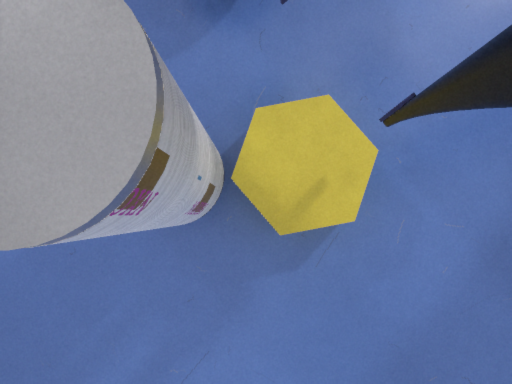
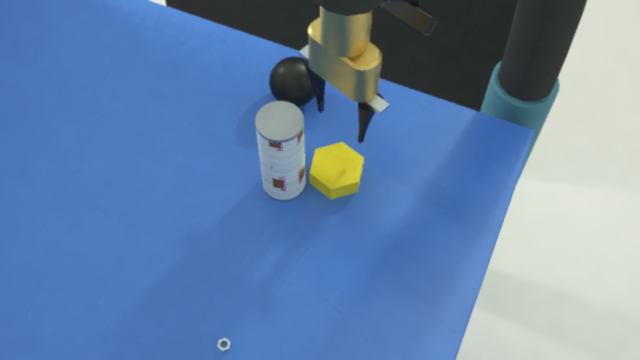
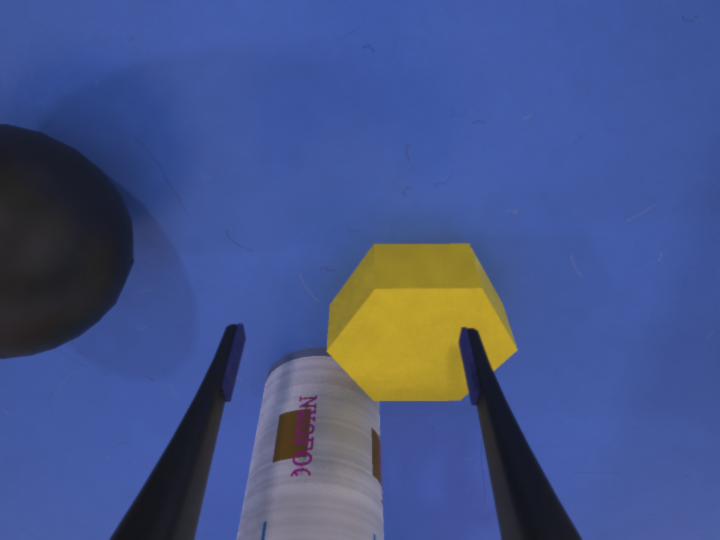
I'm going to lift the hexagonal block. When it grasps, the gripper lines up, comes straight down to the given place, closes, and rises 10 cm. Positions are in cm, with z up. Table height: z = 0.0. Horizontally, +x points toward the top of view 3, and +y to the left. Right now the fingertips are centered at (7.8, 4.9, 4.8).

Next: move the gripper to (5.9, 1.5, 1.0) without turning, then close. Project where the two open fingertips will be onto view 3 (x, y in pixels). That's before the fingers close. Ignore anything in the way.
(363, 289) and (529, 292)

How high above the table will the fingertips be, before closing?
1.0 cm

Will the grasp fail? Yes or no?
Yes
